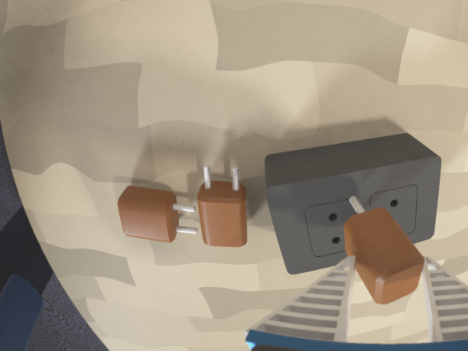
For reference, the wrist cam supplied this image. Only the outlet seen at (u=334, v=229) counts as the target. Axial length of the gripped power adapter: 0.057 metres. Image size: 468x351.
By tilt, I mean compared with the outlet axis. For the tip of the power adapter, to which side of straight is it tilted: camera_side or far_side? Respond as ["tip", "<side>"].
["tip", "camera_side"]
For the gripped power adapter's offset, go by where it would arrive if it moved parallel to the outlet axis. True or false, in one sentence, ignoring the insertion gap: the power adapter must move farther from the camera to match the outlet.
True, it must move farther from the camera.
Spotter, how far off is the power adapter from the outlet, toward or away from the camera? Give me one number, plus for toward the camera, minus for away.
+12 mm
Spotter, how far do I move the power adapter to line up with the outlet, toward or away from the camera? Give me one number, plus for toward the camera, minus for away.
-12 mm
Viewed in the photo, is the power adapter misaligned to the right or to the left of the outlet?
Right
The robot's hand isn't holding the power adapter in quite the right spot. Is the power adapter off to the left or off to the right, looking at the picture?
It's off to the right.
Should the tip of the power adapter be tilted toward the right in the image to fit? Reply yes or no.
yes
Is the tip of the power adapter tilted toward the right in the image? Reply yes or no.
no
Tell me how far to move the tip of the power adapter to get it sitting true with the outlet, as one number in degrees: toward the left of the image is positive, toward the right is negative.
-4°
